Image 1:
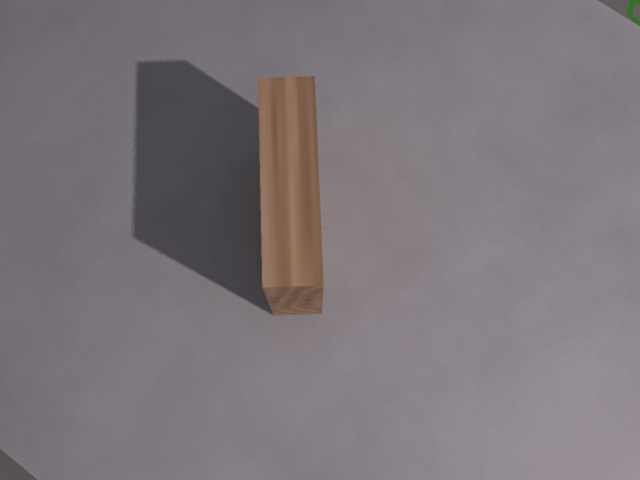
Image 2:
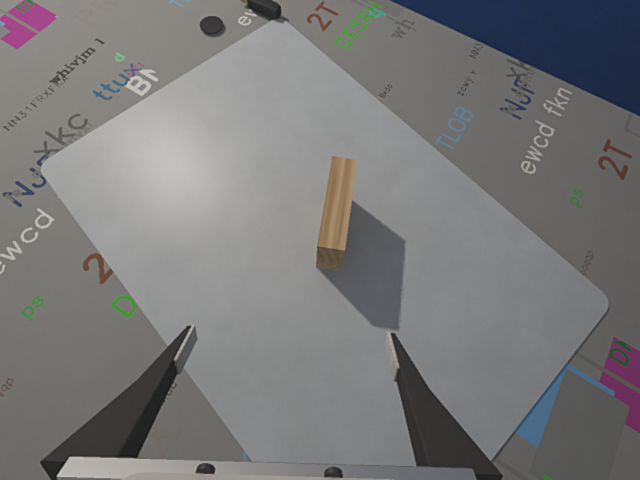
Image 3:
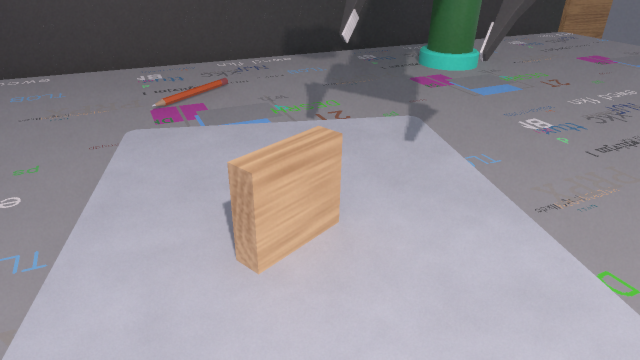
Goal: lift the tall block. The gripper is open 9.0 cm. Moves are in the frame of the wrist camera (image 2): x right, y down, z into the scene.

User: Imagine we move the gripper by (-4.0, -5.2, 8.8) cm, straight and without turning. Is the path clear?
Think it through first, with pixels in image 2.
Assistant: Path of the gripper's tip: (291, 335) to (249, 230)
Height above the table: 10.3 cm to 3.4 cm
After 7.9 cm, a finger hits the tall block at (325, 248).
Answer: No.
